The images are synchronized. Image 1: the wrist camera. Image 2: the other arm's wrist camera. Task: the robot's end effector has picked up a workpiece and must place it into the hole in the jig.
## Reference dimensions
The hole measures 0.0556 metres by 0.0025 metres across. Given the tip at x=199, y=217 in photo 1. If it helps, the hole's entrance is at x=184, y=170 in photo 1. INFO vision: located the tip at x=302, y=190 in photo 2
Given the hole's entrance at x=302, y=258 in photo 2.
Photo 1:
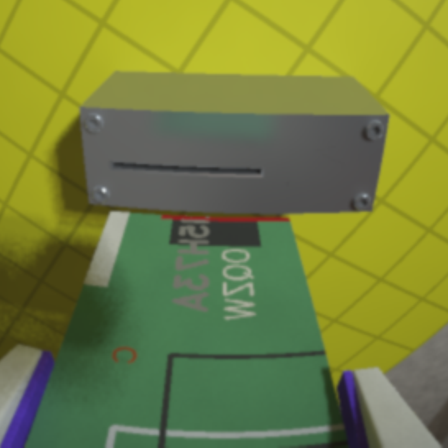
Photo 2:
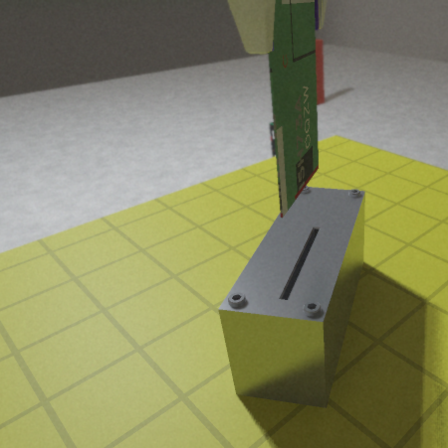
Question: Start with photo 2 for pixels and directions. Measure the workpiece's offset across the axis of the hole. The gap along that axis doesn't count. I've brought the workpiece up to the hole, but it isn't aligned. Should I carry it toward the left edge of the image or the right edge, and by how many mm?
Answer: The left edge, 1.8 mm
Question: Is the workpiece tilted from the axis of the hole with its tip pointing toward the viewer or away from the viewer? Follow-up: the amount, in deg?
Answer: 3° toward
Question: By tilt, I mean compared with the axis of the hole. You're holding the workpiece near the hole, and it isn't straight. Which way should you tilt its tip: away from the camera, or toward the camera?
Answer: away
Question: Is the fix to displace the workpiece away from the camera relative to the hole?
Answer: No
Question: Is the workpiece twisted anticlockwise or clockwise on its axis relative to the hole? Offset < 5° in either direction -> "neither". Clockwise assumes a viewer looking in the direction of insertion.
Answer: neither
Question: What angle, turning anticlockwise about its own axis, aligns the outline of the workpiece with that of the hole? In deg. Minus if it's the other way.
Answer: 1
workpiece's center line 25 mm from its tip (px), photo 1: x=197, y=272
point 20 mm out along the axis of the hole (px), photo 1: x=178, y=199
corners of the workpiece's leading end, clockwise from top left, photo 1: x=115, y=211, x=284, y=217, x=284, y=219, x=115, y=213
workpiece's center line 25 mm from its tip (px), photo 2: x=299, y=132
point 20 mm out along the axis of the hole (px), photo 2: x=299, y=220
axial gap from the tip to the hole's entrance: 30.5 mm
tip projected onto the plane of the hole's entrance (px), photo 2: x=305, y=249
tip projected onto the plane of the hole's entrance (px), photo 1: x=206, y=170
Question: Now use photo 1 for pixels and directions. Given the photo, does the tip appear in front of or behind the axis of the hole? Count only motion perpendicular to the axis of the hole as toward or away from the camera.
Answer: in front
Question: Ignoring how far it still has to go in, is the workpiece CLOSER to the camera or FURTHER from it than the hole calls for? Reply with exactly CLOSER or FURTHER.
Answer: CLOSER
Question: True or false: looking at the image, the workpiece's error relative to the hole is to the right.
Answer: True
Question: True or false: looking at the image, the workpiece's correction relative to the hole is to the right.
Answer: False
